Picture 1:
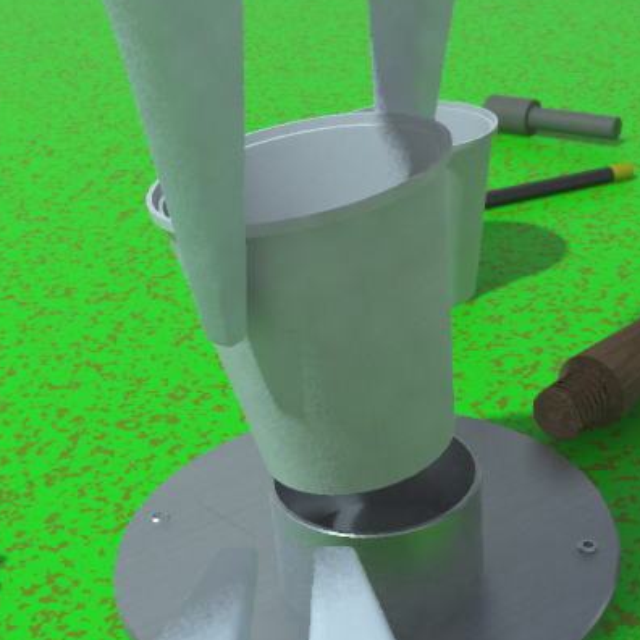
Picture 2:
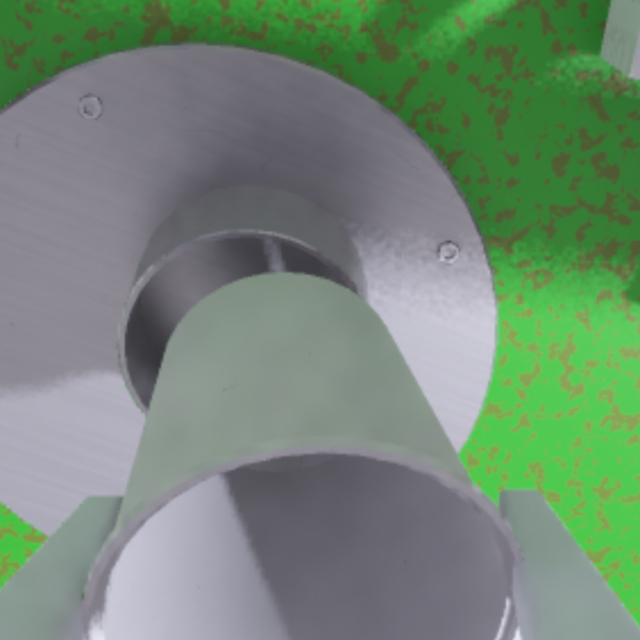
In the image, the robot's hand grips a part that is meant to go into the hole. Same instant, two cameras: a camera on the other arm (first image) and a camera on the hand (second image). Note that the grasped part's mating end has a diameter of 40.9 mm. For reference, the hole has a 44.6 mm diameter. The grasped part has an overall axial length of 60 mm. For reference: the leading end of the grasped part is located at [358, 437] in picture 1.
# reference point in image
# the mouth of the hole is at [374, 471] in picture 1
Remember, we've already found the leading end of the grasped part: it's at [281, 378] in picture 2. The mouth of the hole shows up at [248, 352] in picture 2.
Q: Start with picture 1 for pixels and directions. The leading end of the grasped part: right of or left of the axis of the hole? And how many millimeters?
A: left, 3 mm
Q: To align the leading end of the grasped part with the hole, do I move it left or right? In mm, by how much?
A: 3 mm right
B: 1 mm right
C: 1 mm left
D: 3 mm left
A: A
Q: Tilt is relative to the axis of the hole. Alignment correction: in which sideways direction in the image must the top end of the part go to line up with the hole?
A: Right
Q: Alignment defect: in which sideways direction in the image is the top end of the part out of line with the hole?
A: Left
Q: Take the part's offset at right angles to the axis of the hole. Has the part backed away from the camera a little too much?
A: No
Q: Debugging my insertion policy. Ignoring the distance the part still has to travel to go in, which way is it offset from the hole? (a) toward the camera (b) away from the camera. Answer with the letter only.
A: a
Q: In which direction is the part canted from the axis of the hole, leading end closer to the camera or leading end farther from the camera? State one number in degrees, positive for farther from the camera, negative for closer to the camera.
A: 0
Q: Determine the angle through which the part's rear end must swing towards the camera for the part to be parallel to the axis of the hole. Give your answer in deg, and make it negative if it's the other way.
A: 0
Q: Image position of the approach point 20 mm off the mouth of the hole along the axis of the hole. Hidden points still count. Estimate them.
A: [368, 392]
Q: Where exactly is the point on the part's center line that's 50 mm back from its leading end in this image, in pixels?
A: [309, 216]
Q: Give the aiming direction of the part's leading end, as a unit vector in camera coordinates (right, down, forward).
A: [0.19, 0.84, 0.50]
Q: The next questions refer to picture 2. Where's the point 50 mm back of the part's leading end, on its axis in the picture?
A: [304, 573]
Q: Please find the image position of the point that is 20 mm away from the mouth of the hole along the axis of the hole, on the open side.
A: [243, 403]
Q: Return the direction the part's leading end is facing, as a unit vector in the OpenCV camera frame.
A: [-0.14, -0.52, 0.84]
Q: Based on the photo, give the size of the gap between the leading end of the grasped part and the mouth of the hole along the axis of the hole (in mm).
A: 13 mm
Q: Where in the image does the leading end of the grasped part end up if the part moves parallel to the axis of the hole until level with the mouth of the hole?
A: [281, 347]
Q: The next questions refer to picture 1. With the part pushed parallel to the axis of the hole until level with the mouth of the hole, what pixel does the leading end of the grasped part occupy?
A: [362, 486]
